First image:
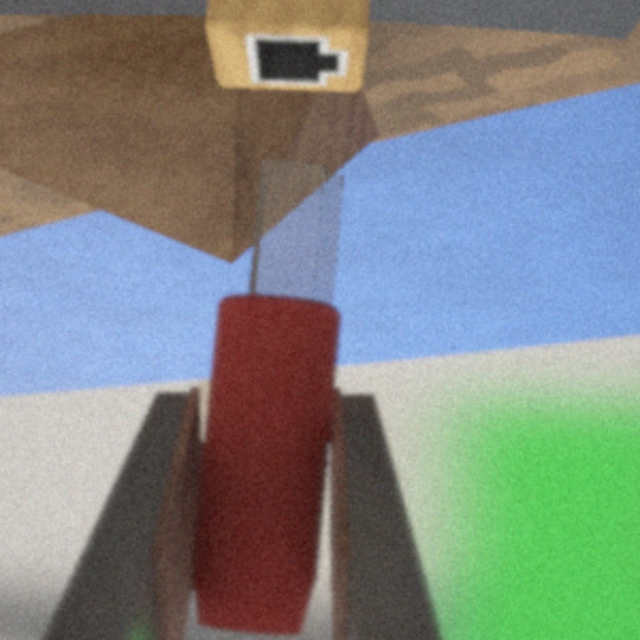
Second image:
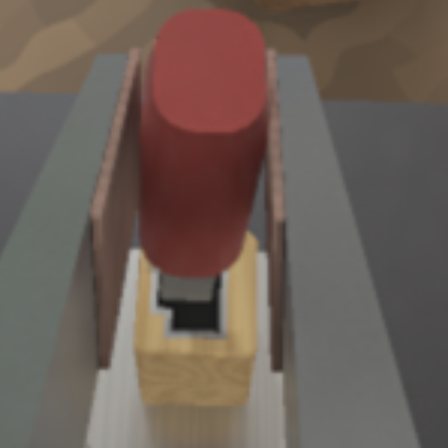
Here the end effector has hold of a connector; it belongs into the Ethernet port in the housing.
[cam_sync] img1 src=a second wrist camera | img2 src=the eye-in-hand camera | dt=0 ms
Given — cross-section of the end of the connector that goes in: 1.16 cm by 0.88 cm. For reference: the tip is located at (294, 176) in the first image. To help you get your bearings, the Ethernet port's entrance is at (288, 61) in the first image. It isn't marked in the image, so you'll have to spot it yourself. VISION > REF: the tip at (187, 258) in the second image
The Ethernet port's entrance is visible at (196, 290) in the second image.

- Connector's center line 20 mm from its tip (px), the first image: (276, 354)
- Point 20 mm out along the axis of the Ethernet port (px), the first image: (279, 228)
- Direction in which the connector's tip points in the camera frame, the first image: [0.09, -0.98, 0.18]
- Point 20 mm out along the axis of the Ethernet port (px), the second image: (197, 235)
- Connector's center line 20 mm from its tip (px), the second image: (194, 195)
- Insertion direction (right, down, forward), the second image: [-0.03, 0.62, 0.79]
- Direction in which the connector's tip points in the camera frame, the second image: [-0.08, 0.61, 0.79]
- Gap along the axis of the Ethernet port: 14 mm
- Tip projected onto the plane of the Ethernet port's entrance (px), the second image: (187, 295)
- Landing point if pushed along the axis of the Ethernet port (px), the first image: (299, 59)

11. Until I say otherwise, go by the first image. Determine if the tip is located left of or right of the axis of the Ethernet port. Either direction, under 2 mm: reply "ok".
ok

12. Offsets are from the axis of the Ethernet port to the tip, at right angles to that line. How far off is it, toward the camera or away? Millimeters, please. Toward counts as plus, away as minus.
+1 mm

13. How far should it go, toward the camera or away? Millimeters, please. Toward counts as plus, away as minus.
-1 mm

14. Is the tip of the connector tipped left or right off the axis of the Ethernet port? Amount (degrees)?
Right, 3°

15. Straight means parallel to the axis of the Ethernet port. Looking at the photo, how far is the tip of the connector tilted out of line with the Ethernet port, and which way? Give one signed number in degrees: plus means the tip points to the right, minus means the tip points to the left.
3°
